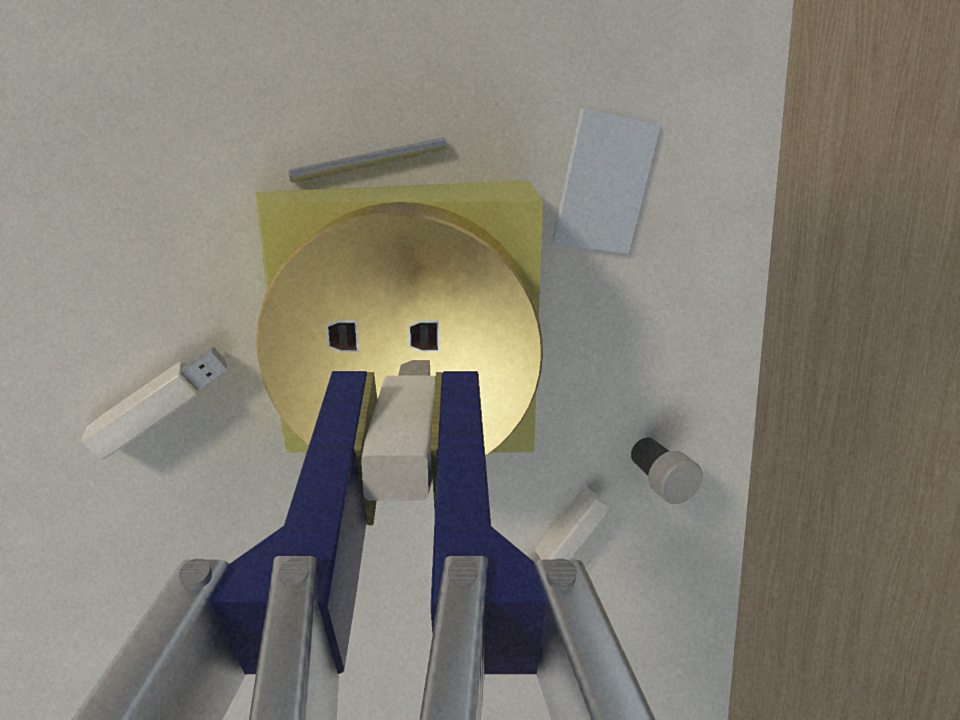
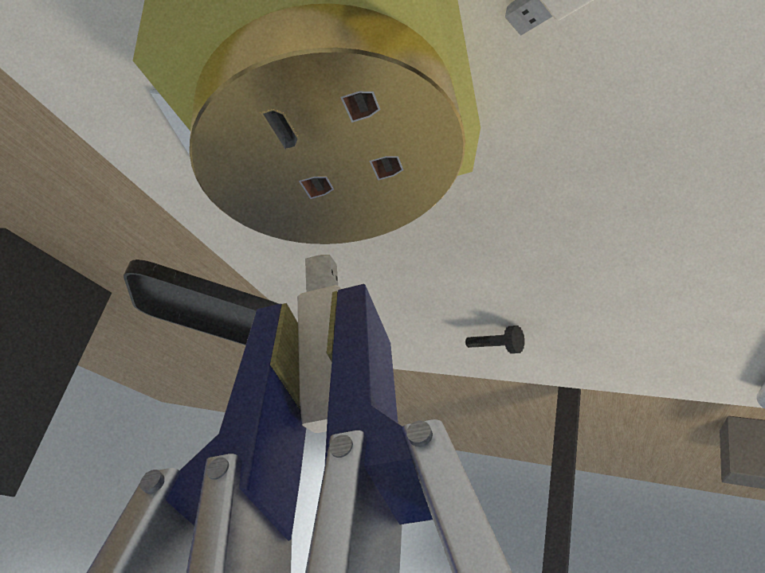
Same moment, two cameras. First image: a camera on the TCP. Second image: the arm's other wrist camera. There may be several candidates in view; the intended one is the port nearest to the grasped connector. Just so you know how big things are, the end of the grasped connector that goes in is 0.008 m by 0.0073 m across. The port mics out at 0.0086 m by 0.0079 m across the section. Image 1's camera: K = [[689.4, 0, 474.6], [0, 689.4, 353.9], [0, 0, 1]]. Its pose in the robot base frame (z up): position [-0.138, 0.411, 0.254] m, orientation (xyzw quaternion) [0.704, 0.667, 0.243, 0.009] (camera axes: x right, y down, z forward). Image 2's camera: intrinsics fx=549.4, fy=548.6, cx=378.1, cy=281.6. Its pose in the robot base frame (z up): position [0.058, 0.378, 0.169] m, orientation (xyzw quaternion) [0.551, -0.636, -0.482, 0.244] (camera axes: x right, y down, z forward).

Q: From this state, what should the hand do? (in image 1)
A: It's lined up and straight, so push it straight in.
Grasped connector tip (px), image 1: [415, 374]
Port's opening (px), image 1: [423, 336]
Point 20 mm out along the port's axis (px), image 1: [418, 361]
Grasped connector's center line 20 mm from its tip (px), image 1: [409, 409]
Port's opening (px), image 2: [317, 186]
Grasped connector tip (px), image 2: [321, 261]
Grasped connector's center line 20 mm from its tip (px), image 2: [325, 321]
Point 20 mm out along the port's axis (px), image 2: [320, 236]
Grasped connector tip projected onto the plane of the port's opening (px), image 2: [317, 186]
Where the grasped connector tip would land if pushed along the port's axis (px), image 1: [423, 335]
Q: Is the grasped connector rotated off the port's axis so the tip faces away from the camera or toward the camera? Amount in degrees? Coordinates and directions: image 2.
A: 0°
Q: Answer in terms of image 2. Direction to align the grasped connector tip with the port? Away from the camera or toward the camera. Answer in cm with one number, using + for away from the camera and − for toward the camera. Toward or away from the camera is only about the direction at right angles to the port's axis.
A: -0.01
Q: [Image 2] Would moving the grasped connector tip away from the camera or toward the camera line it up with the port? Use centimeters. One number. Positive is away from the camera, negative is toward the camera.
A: -0.01
